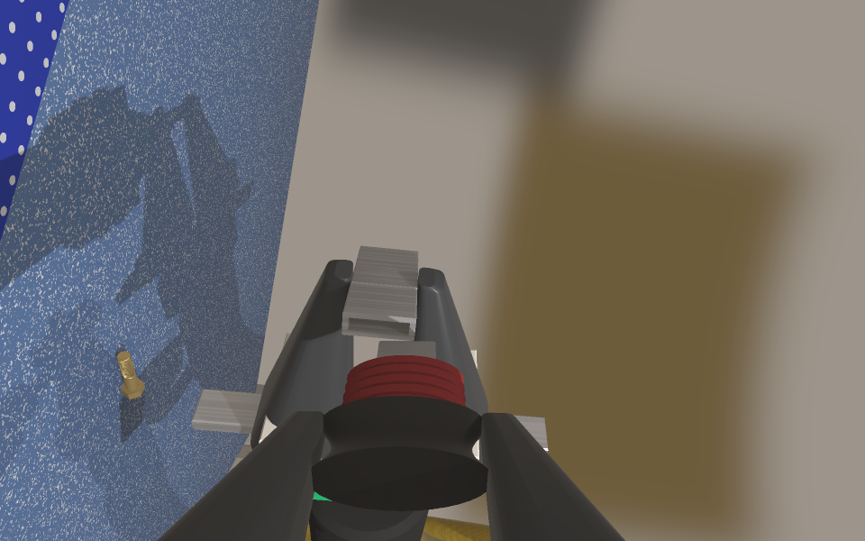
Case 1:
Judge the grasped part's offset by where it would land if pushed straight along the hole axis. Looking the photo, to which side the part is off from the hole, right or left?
Right
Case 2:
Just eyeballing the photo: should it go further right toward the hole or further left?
It should go further left.
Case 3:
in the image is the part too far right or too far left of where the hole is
too far right
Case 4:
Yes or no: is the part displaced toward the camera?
No
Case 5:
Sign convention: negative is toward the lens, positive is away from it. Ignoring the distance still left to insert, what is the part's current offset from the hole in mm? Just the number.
4
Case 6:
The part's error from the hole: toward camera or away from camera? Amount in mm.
Away from camera, 4 mm.
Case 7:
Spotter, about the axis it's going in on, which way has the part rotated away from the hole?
Counterclockwise
